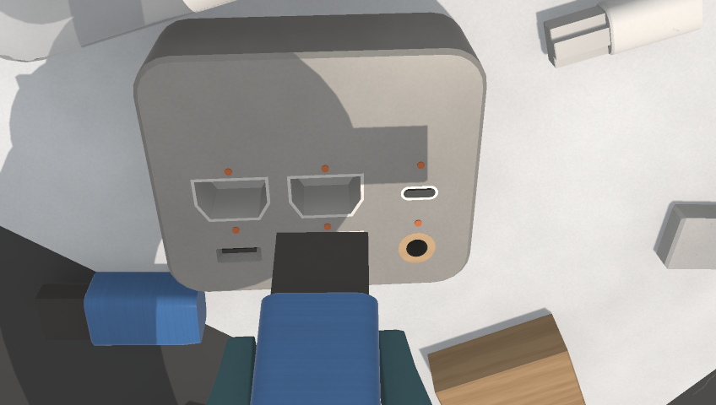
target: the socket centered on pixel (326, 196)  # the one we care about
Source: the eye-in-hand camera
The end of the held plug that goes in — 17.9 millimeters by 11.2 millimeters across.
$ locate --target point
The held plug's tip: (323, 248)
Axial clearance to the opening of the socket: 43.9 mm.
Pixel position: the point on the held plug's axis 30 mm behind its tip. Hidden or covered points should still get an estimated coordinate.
(318, 387)
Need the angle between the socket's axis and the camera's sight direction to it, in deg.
32 degrees
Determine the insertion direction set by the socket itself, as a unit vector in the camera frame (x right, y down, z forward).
[-0.05, -0.54, 0.84]
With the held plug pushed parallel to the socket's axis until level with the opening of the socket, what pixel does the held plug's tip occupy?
(321, 146)
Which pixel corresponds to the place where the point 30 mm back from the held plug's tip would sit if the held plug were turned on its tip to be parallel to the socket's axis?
(325, 356)
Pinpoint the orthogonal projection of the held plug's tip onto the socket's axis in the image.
(329, 305)
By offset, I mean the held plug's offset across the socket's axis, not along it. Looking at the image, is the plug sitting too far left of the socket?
Yes
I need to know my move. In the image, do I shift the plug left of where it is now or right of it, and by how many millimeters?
Right of it, 0.9 mm
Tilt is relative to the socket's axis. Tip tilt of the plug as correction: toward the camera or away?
As correction, the tip should be tilted 17° away from the camera.
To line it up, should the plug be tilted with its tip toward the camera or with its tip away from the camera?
Tilt it 17° with its tip away from the camera.
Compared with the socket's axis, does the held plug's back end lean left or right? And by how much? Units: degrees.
left, 3 degrees
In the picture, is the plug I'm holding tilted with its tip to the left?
No
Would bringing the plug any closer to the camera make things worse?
Yes
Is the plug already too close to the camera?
Yes
